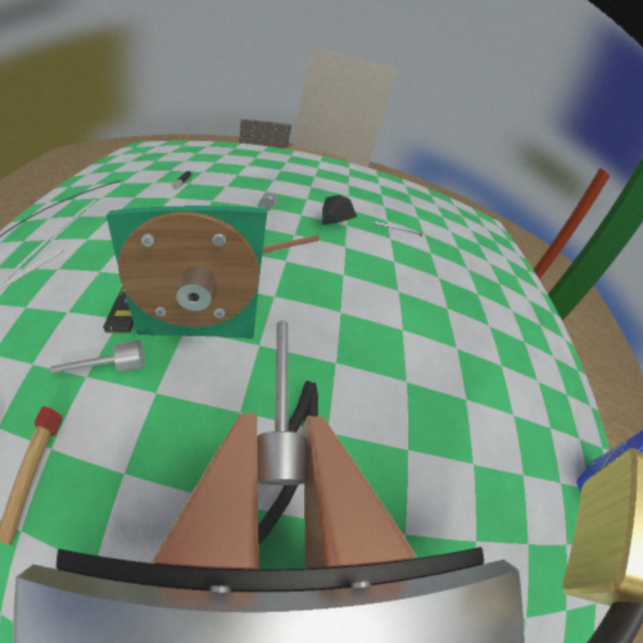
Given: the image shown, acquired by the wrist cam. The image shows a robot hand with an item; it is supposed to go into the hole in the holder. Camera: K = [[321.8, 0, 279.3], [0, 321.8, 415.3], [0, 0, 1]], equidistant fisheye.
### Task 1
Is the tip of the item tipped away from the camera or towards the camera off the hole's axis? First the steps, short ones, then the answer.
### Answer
If it were straight, the item would be seen about 45° from end-on
It's seen about 56° from end-on
Its tail end leans 56 - 45 = 11° away from the camera, so its tip points towards the camera
=> towards

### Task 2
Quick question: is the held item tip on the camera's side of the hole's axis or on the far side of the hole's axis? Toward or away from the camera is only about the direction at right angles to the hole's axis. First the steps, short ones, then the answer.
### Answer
Tip at (282, 322), hole at (193, 298)
Gap along the axis ≈ 28.6 mm
Pushed straight in, it lands at (281, 277)
Its miss has a component of 29.6 px towards the camera
Scale that way ≈ 1.7 px/mm
Offset = 29.6 / 1.7 = 17.4 mm
=> camera's side
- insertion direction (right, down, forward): [-0.02, -0.88, 0.48]
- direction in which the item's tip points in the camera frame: [0.01, -0.95, 0.31]
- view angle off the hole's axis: 42°
